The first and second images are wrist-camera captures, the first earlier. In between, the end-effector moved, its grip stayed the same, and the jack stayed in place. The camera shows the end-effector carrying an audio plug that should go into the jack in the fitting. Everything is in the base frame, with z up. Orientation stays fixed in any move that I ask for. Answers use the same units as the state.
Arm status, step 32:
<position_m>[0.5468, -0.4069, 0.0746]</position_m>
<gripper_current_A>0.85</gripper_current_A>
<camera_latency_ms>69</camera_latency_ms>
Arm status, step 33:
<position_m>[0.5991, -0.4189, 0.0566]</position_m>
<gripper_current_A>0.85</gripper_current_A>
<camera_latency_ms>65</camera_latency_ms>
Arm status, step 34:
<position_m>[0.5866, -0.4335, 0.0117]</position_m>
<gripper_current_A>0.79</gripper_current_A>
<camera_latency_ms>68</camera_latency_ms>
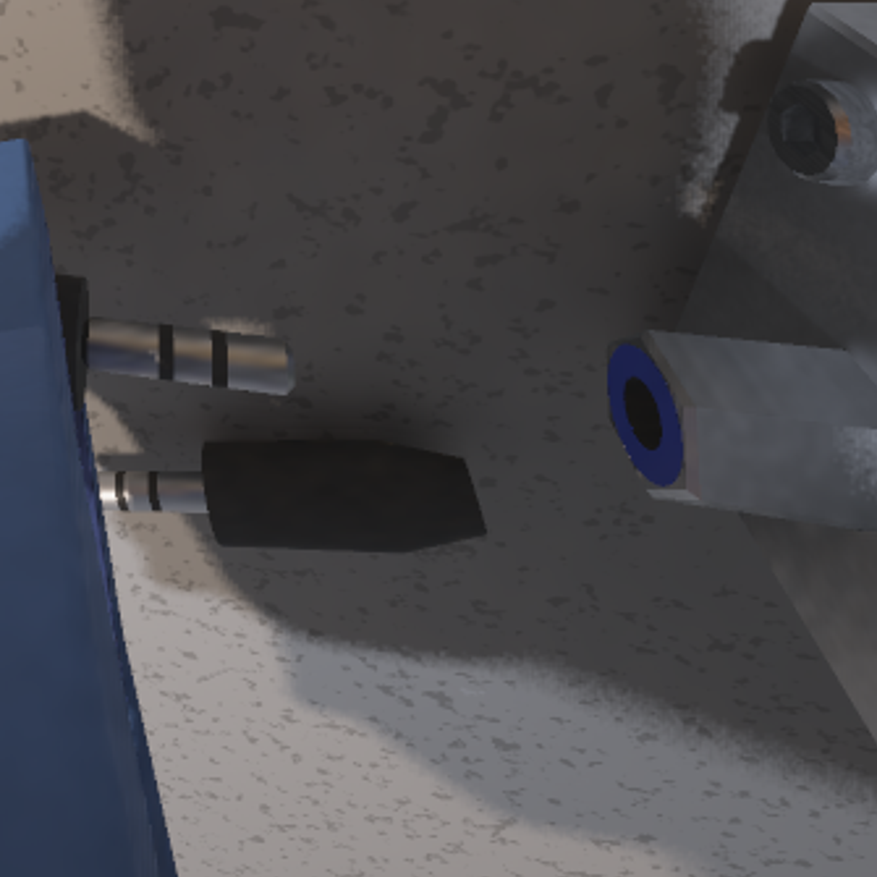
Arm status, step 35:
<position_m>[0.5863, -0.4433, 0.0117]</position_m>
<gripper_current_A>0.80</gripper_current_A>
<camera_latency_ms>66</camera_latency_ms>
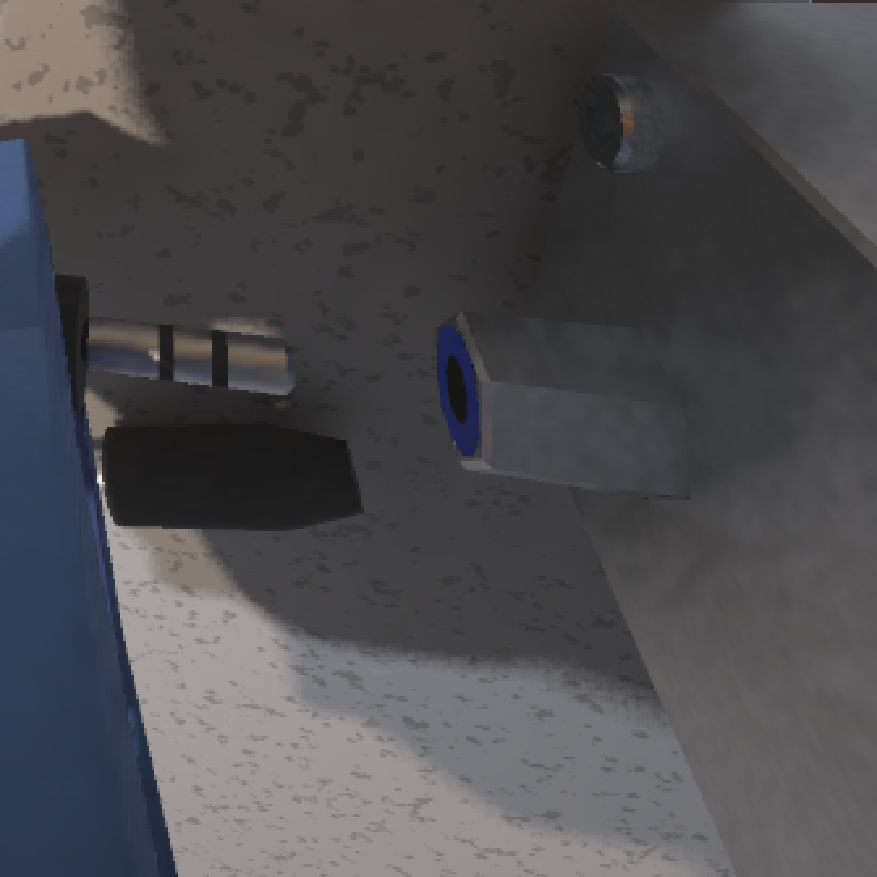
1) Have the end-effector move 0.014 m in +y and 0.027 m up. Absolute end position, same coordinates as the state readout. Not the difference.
[0.5863, -0.4293, 0.0387]
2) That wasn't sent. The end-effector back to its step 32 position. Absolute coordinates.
[0.5468, -0.4069, 0.0746]
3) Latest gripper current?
0.80 A
